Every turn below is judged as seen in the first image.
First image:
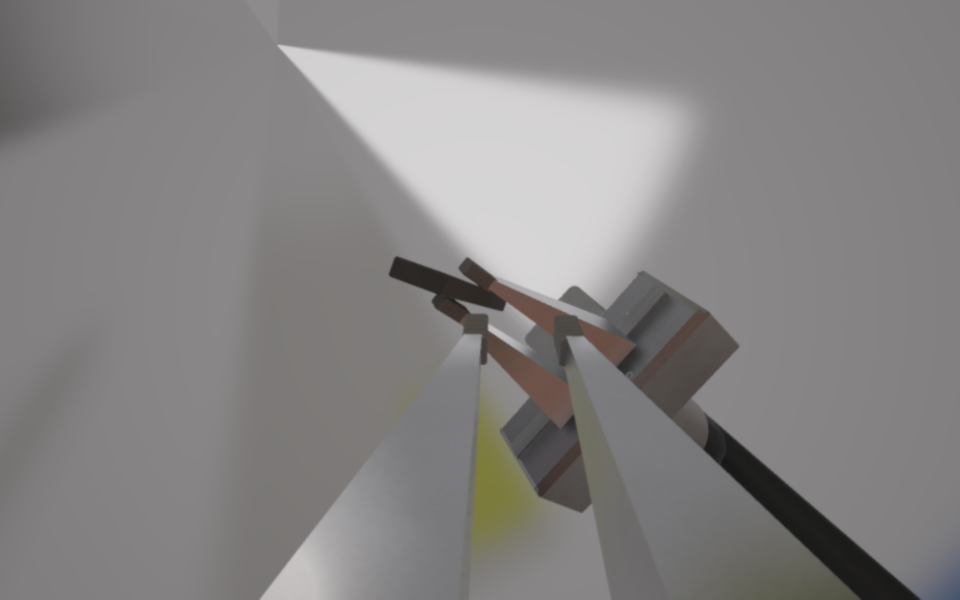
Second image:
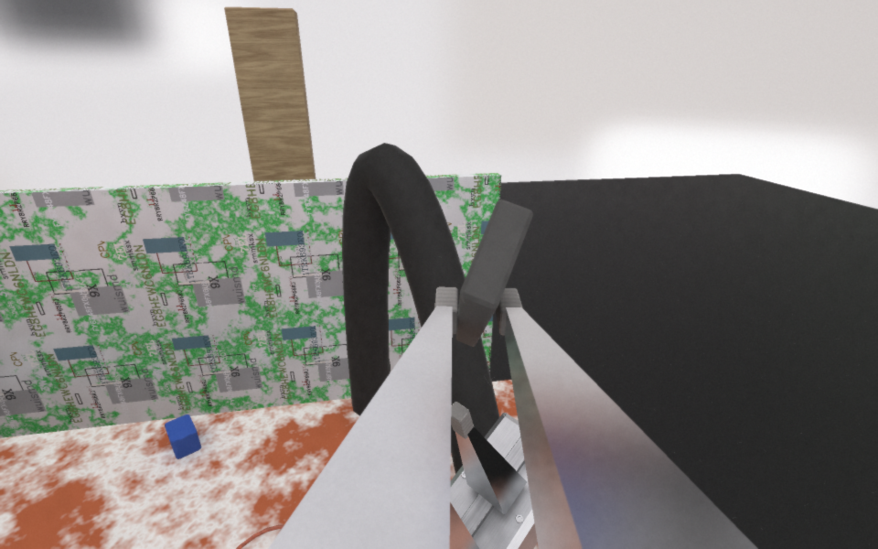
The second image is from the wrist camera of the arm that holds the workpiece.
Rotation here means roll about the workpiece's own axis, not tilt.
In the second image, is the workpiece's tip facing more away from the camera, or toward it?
away
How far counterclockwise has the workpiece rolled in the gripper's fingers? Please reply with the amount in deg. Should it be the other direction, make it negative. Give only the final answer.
21
